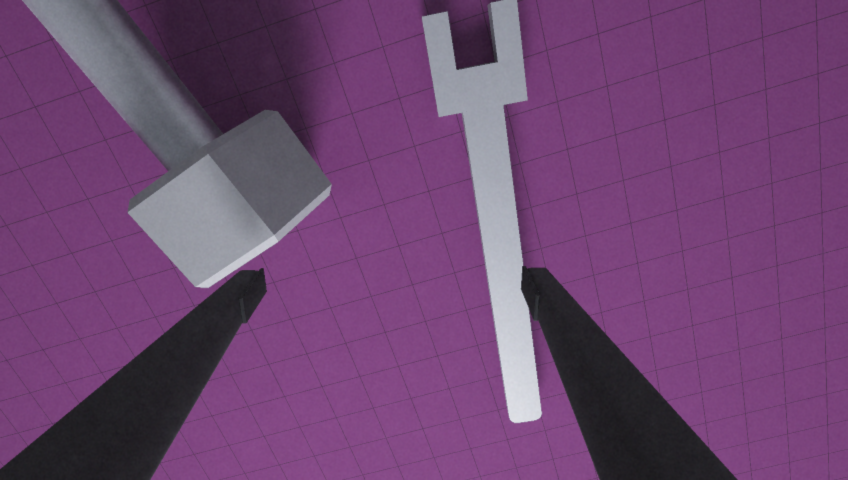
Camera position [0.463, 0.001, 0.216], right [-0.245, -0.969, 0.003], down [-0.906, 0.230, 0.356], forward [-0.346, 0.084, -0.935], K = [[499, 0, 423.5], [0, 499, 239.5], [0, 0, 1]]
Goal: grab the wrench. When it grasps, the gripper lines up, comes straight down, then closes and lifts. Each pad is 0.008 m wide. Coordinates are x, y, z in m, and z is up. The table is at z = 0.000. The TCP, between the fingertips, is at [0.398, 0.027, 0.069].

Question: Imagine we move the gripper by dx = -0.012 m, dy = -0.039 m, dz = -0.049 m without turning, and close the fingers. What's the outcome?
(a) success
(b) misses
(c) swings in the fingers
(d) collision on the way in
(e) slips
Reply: b
